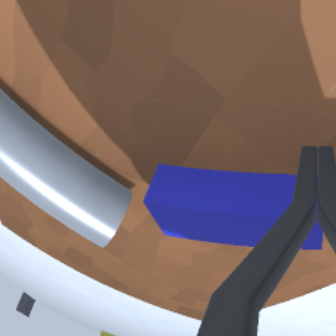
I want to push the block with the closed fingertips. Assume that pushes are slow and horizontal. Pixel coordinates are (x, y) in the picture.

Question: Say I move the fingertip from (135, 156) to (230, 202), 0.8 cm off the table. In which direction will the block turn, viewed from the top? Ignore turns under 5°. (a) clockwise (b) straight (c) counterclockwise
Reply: c
